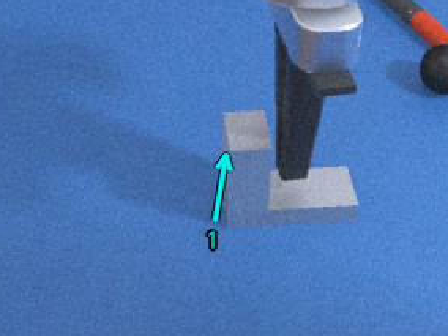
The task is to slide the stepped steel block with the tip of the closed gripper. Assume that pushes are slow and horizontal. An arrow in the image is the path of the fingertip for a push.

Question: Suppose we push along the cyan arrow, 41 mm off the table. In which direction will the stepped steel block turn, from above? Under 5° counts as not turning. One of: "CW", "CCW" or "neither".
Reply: CW

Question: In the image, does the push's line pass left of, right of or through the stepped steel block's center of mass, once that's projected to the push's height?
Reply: Left of it

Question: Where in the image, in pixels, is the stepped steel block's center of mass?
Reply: [265, 178]

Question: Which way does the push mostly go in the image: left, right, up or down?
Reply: up

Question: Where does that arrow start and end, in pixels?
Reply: From [215, 219] to [226, 155]
